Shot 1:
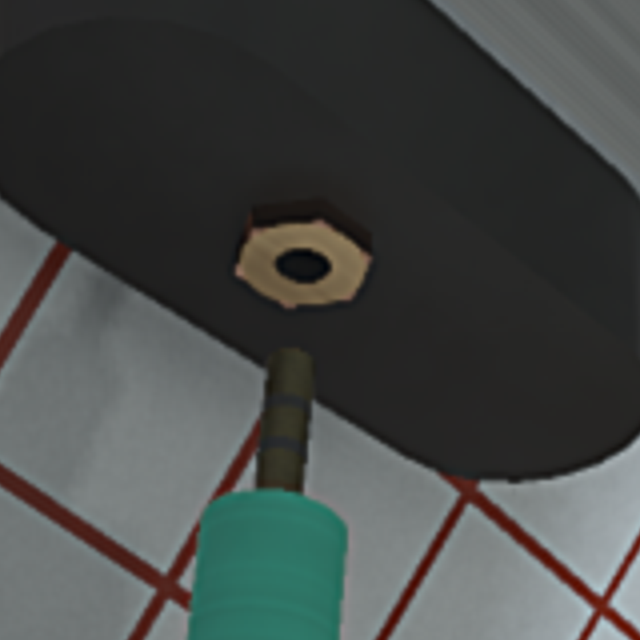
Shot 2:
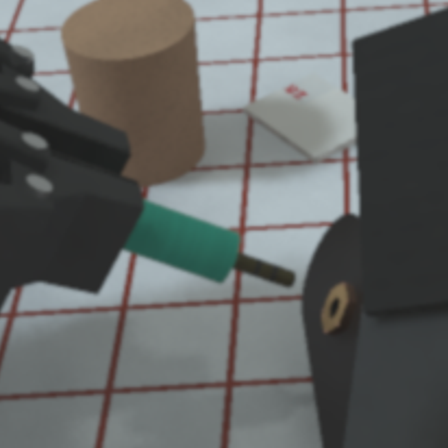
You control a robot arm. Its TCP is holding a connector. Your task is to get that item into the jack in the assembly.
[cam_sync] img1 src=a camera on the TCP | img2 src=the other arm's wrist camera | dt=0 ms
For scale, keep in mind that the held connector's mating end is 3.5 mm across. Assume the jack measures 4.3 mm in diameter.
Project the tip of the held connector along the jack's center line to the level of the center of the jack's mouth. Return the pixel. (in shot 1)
(296, 245)
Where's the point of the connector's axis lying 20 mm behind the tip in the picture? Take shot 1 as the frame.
(266, 605)
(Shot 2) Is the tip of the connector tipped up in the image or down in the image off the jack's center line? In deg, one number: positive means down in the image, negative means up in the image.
-1
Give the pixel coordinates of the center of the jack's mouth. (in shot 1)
(303, 265)
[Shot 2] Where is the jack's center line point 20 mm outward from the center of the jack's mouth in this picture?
(244, 275)
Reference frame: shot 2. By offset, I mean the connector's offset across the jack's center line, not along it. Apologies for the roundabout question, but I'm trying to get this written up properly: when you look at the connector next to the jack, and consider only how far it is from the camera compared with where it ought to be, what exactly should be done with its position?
Move it closer to the camera
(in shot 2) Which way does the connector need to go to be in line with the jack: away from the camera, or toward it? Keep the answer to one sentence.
It needs to go toward the camera.
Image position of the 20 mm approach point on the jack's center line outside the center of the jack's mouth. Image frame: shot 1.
(295, 499)
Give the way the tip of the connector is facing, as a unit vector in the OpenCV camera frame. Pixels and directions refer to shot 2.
[0.88, 0.38, 0.29]
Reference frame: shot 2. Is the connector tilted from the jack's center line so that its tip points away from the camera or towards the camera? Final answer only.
Towards
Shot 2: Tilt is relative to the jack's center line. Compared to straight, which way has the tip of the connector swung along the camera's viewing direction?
Toward the camera
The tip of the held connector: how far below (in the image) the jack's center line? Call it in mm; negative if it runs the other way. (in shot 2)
-2
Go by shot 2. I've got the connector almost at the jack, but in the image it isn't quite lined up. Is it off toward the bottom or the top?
top
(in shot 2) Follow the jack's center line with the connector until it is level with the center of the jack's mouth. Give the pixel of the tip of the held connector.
(336, 296)
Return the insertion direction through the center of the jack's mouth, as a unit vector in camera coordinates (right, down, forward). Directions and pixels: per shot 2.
[0.86, 0.39, 0.34]
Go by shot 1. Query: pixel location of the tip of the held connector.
(292, 357)
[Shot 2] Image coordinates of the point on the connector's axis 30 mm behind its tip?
(151, 231)
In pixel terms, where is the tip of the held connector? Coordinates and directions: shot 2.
(293, 280)
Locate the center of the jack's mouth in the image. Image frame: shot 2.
(334, 307)
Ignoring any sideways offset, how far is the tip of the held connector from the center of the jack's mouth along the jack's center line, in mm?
10 mm
